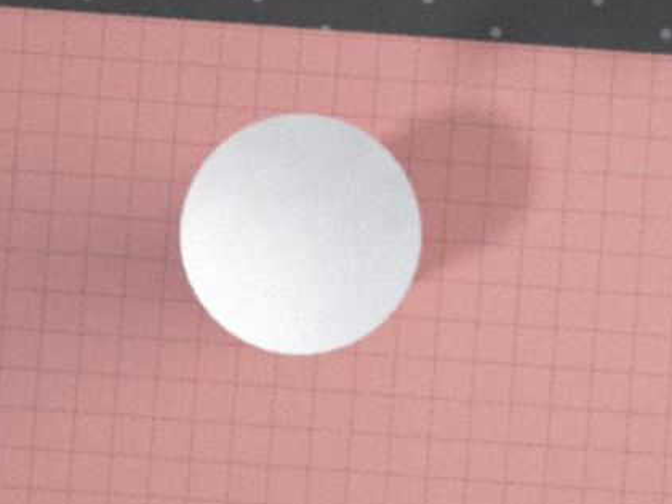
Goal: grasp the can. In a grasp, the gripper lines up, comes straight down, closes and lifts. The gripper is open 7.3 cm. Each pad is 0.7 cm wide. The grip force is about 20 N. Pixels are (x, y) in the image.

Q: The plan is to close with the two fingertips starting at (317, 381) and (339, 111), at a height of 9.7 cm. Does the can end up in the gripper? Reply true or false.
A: true
